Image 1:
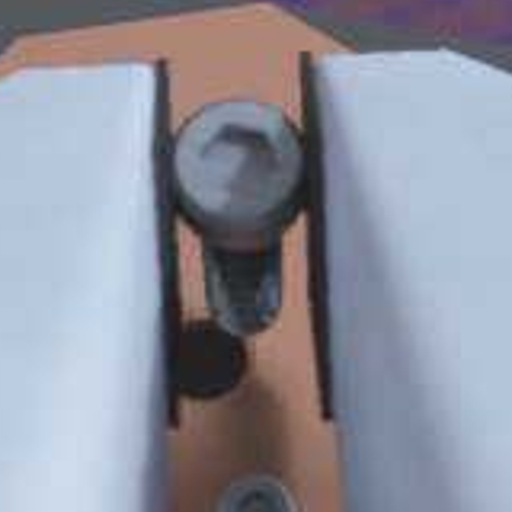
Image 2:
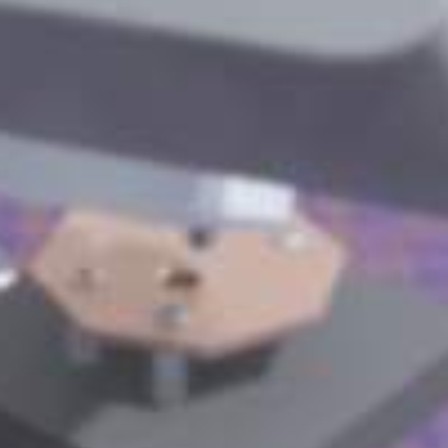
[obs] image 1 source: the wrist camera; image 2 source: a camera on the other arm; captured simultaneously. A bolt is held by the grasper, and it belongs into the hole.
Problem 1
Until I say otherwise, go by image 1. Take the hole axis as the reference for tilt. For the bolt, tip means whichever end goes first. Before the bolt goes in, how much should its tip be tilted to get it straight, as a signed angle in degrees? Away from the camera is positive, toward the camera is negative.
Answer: -7°
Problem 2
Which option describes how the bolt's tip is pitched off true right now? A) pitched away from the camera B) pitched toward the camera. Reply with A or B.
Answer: A
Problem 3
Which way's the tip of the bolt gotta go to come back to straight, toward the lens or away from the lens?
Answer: Toward
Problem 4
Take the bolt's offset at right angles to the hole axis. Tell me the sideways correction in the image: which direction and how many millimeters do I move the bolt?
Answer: Left, 2.9 mm
